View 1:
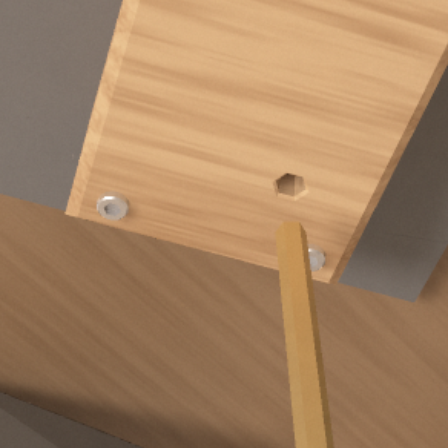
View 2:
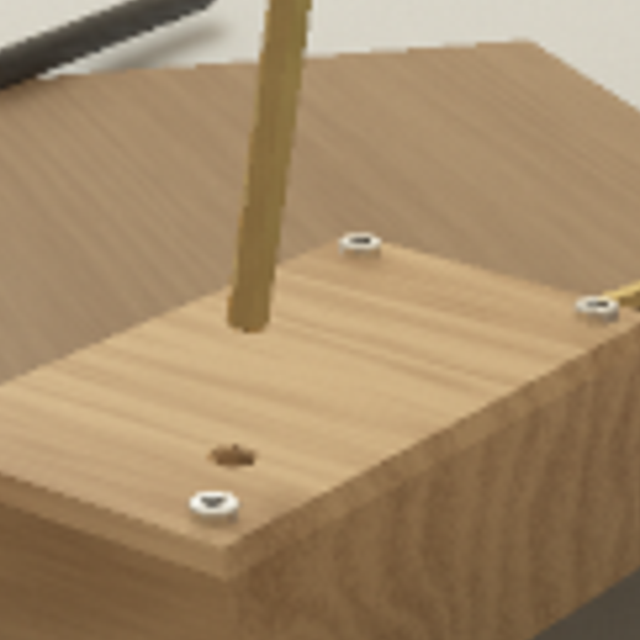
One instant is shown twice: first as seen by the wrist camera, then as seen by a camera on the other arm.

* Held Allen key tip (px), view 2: (246, 326)
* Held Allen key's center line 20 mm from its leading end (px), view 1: (304, 356)
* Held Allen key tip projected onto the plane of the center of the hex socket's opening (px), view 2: (244, 447)
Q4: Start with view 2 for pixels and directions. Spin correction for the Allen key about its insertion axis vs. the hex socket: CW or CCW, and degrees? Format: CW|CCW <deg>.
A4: CW 15
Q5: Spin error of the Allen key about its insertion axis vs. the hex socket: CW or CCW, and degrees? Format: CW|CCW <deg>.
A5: CCW 15
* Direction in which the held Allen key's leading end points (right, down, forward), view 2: [-0.15, 0.89, 0.42]
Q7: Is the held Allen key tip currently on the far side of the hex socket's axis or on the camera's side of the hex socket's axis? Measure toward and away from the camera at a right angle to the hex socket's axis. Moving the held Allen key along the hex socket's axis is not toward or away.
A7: Far side
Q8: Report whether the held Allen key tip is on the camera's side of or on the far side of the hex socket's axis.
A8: Far side
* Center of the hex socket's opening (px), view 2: (233, 456)
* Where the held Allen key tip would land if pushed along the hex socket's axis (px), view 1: (292, 173)
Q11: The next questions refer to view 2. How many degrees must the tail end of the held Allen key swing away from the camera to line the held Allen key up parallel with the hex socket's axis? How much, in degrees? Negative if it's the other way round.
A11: -2
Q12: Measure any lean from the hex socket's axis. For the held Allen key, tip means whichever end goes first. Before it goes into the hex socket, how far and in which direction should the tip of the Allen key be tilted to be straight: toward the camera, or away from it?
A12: 2° away from the camera
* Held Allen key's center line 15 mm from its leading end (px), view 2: (270, 141)
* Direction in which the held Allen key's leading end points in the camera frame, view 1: [0.00, -0.57, 0.82]
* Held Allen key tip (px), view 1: (290, 231)
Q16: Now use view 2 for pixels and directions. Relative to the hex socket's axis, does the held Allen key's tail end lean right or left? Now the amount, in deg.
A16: 6° right
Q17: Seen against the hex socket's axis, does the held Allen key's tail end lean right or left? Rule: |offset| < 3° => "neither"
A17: Right
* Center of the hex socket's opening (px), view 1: (290, 187)
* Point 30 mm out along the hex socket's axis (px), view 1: (282, 377)
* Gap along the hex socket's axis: 10.2 mm
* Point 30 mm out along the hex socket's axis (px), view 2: (236, 87)
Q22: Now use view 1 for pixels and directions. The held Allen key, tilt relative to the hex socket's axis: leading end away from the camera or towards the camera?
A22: Away
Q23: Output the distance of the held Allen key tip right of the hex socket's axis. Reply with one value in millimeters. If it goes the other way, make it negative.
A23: 0.2
